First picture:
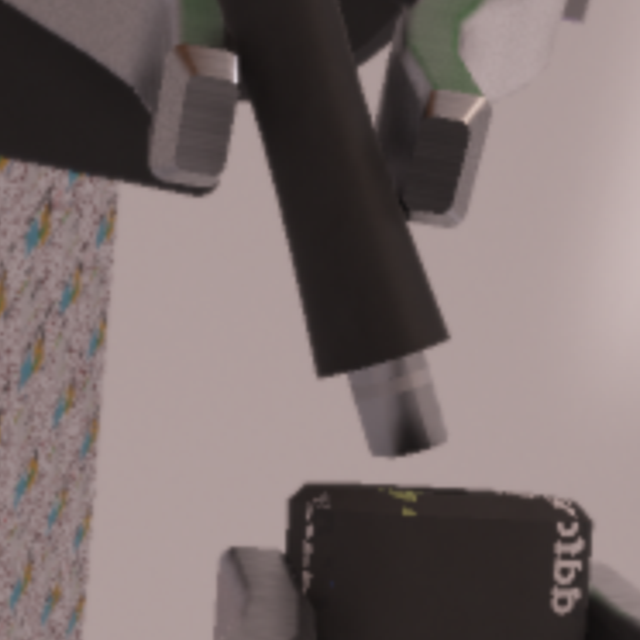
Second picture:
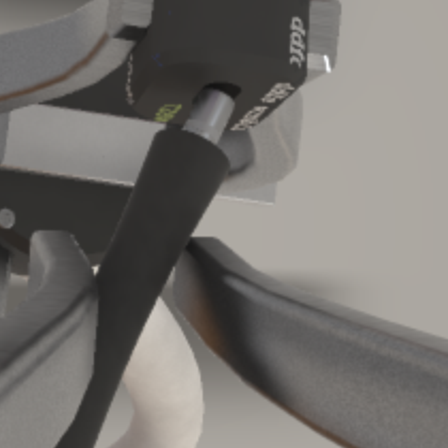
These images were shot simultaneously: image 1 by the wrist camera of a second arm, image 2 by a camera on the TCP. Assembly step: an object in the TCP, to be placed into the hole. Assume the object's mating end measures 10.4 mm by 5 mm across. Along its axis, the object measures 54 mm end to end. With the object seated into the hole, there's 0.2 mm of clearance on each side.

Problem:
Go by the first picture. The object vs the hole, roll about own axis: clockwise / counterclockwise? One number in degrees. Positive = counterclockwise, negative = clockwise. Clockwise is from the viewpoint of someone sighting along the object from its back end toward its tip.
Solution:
8.3

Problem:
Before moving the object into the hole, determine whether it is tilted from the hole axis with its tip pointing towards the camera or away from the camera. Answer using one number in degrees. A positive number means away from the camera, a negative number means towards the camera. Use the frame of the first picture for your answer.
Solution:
6.2

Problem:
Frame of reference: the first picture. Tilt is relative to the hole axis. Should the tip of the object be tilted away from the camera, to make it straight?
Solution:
No

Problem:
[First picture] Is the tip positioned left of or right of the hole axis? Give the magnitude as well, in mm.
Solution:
left, 2.3 mm

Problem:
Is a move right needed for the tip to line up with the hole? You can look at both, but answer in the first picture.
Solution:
yes

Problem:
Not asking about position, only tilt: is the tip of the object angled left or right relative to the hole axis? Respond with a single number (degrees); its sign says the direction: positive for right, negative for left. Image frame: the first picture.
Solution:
19.6

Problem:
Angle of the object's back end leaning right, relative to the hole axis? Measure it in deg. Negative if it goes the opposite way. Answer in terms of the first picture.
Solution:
-19.6

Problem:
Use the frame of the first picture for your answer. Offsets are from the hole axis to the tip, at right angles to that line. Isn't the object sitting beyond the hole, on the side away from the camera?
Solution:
Yes

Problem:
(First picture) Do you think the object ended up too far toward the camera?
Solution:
No
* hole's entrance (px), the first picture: (434, 490)
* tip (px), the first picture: (409, 448)
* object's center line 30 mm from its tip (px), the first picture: (306, 96)
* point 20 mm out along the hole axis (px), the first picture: (449, 241)
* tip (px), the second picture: (214, 105)
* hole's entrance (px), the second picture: (215, 96)
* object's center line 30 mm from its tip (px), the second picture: (121, 296)
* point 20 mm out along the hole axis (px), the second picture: (206, 231)
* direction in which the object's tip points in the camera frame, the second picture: [0.45, -0.86, 0.23]
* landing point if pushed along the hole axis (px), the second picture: (216, 83)
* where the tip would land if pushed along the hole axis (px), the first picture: (407, 487)

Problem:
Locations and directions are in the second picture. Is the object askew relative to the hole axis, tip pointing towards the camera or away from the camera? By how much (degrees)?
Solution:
away, 4.2°
